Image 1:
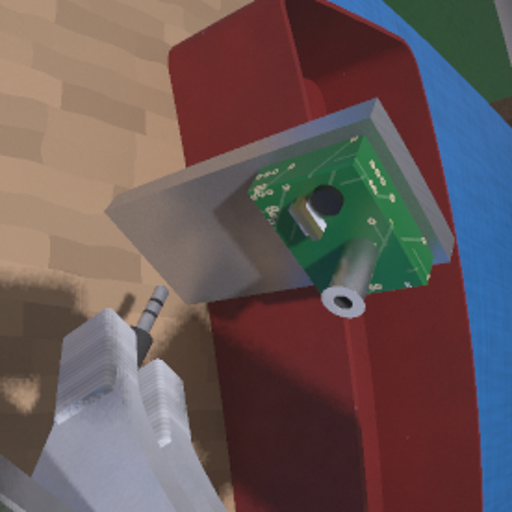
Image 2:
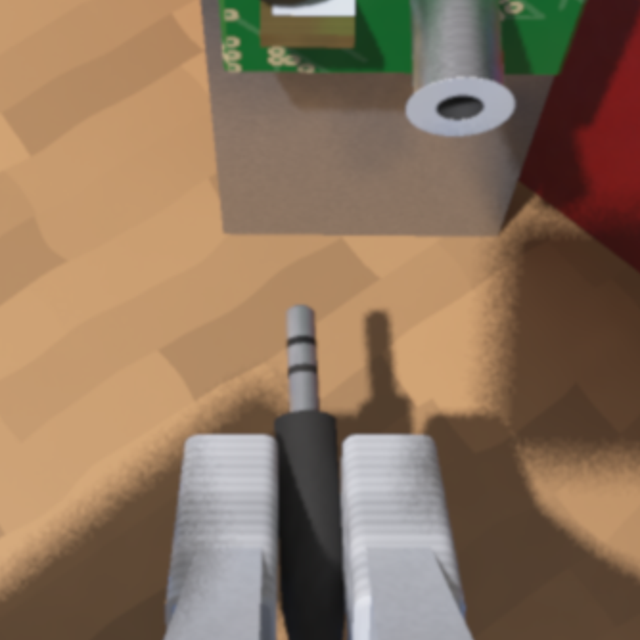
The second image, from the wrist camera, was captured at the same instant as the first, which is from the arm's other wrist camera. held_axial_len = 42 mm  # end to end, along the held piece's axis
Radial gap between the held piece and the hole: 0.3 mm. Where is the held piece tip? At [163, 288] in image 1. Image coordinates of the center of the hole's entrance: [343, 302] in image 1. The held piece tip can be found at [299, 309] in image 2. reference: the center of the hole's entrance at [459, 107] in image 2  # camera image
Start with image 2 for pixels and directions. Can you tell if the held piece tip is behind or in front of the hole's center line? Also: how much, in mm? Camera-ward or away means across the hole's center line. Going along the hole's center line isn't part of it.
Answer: behind, 41.0 mm

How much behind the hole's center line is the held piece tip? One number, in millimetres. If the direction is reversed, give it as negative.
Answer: +41.0

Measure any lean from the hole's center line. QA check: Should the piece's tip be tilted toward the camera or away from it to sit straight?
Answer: The tip should be tilted 2.5° toward the camera.

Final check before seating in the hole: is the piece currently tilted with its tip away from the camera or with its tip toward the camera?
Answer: It is tilted with its tip 2.5° away from the camera.

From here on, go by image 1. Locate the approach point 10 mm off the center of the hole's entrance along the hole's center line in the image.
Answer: [328, 340]

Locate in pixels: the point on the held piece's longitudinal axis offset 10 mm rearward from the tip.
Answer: [146, 321]

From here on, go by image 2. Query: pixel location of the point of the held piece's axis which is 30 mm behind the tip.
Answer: [311, 562]

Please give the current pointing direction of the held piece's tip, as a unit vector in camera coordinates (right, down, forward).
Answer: [-0.04, -0.90, 0.44]

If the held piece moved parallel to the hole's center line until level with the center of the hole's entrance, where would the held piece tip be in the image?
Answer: [300, 298]

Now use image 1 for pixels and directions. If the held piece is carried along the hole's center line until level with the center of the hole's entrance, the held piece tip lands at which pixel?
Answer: [165, 284]

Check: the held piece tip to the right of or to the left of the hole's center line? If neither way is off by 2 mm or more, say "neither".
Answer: left

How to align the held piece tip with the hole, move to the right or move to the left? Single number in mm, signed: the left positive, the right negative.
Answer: -36.6

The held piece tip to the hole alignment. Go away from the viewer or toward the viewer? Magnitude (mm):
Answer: toward, 24.7 mm
